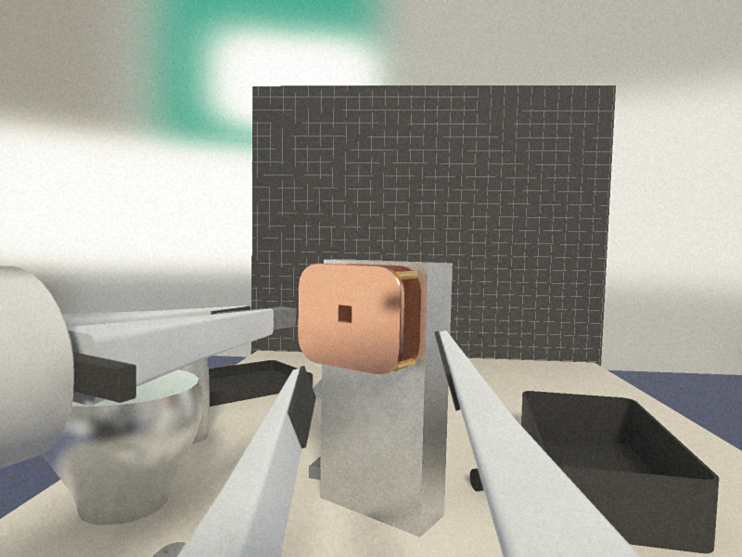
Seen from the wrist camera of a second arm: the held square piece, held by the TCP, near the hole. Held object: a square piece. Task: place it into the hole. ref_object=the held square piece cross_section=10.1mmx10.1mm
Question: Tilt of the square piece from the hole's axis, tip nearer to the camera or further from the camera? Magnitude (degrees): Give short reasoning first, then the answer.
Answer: Tip at [288, 316]
10 mm back along its center line: [277, 317]
If it were straight, that would be at [275, 318]
The difference has a component of 1.2 px nearer to the camera
At about 1.28 px/mm, that's 1.2 / 1.28 = 0.9 mm
Its rear end leans asin(0.9 / 10) = 5° that way, so its tip points further from the camera
=> 5 deg further
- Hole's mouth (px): [345, 313]
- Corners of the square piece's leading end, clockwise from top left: [282, 306], [296, 308], [295, 326], [281, 324]
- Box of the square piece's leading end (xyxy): [281, 306, 296, 326]
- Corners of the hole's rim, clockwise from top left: [338, 305], [351, 306], [351, 322], [338, 321]
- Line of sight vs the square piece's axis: 40 deg
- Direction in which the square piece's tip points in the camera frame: [0.50, -0.02, 0.87]
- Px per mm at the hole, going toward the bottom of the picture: 1.5
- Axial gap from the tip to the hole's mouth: 50.8 mm
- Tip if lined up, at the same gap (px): [288, 322]
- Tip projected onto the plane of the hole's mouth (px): [344, 309]
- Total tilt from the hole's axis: 6 deg
